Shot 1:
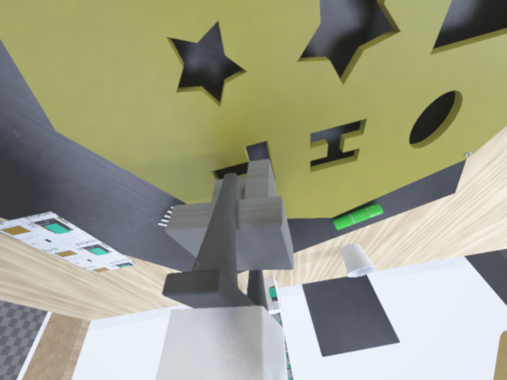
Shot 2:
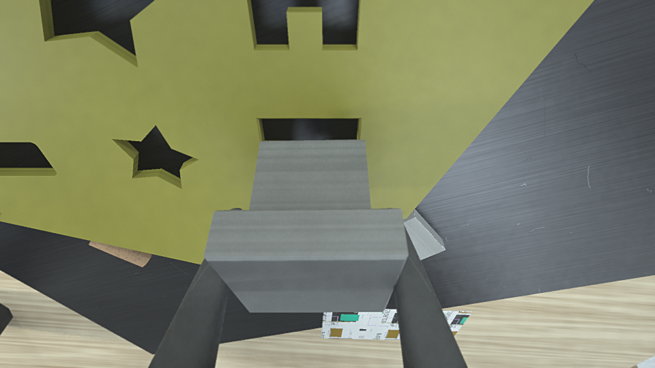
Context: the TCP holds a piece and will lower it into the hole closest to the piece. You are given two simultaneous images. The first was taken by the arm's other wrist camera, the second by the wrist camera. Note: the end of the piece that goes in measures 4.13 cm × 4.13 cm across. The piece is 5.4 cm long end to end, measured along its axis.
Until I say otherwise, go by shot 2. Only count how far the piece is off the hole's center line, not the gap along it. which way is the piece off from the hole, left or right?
right
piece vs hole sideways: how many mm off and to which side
2.4 mm, right
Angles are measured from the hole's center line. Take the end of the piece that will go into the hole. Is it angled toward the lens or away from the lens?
Toward the lens
